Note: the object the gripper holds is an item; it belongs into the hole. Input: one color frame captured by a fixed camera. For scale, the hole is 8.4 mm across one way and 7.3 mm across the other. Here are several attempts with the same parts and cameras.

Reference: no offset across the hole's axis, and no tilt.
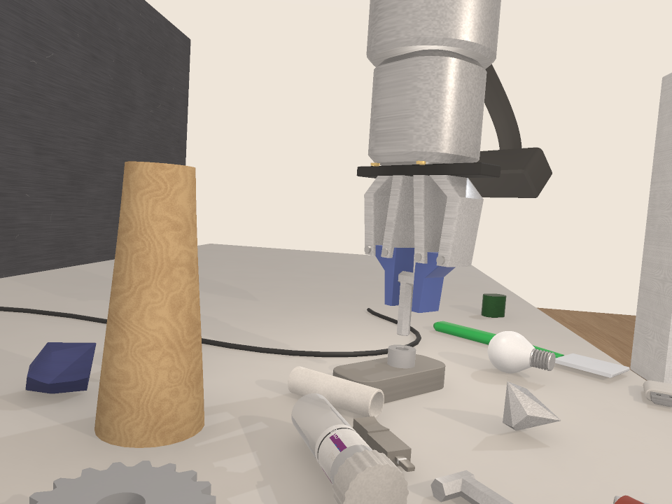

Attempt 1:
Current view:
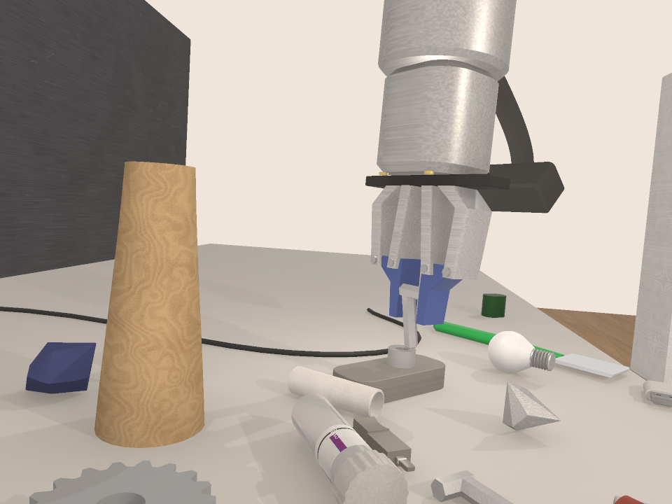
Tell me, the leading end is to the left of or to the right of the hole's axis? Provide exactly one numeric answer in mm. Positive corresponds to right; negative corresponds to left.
5.0

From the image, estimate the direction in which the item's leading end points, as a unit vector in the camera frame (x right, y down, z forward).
[0.07, 0.98, 0.18]

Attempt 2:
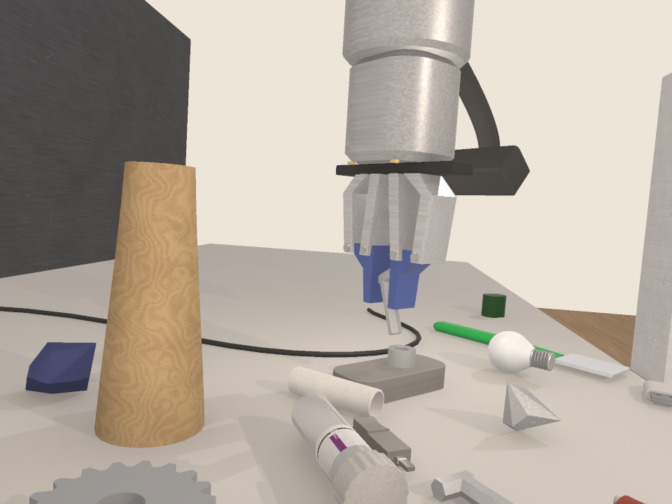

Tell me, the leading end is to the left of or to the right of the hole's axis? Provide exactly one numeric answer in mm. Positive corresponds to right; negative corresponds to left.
-4.2

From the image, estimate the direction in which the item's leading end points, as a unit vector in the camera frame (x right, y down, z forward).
[0.15, 0.96, -0.23]

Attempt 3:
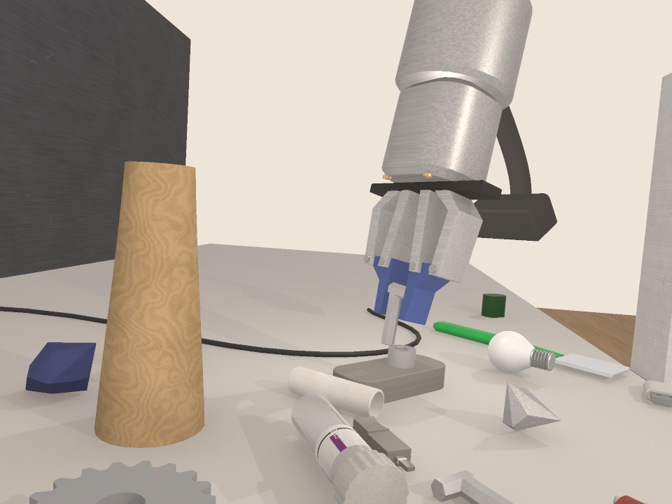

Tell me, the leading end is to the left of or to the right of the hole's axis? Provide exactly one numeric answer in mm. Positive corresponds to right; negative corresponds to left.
-8.6

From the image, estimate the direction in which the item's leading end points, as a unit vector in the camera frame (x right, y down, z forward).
[-0.16, 0.98, 0.11]

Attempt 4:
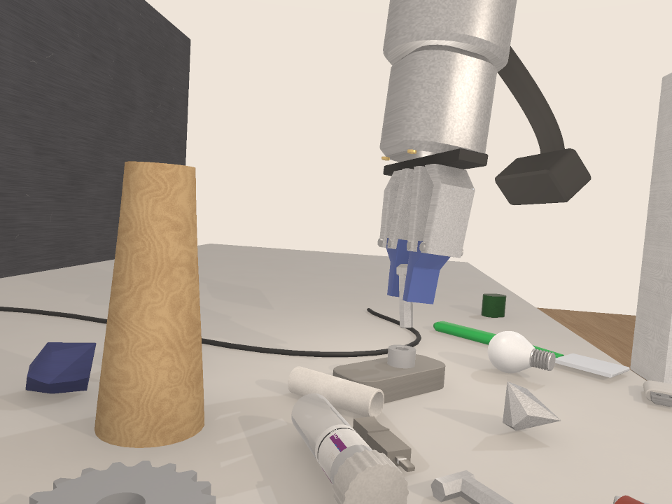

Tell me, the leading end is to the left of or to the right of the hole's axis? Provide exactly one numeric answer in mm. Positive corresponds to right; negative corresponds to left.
1.5

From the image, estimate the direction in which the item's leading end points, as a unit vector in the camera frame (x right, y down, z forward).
[0.02, 1.00, 0.00]

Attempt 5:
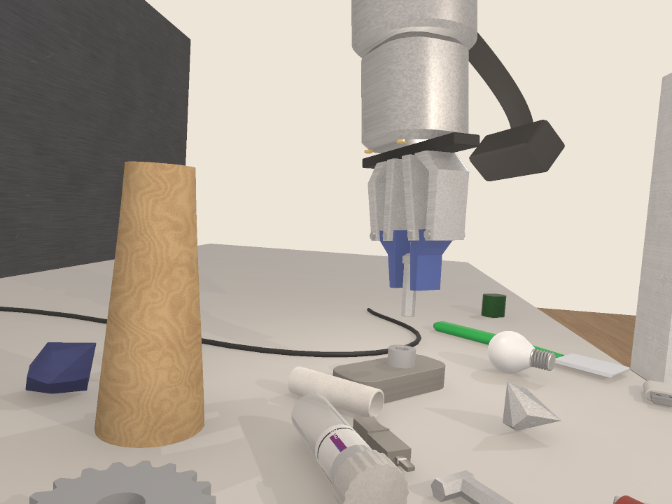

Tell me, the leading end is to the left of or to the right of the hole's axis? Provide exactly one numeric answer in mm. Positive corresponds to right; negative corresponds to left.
1.9

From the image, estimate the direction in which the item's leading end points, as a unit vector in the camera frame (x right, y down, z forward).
[-0.06, 1.00, -0.04]
